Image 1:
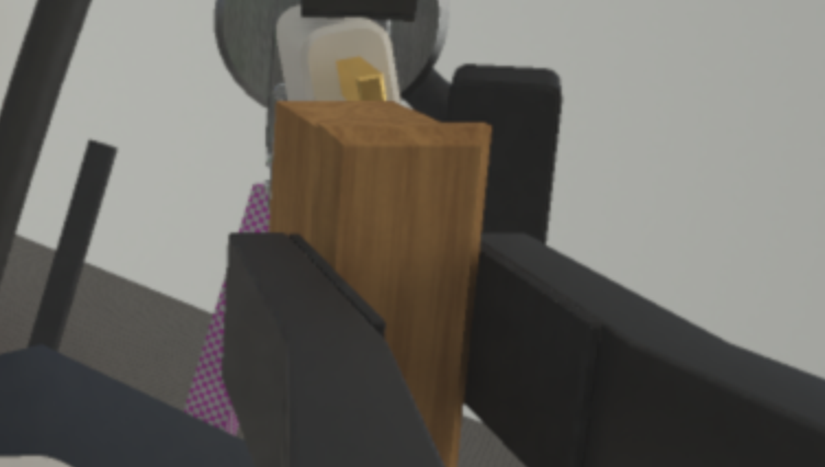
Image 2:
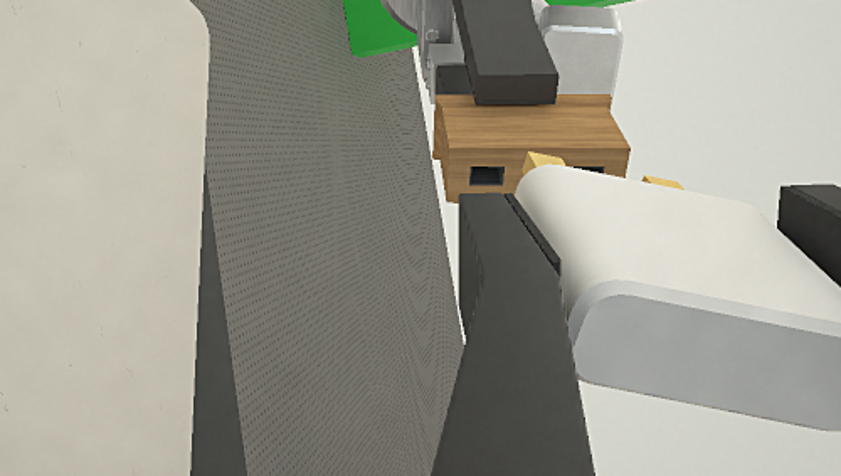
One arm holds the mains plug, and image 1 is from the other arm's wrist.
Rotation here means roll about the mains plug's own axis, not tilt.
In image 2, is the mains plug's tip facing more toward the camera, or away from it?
away

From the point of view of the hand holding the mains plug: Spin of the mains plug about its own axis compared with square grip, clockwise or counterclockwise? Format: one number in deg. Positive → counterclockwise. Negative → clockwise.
-13

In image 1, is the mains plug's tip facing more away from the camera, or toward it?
toward

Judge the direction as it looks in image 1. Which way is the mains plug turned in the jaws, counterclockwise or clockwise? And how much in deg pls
counterclockwise, 13 degrees
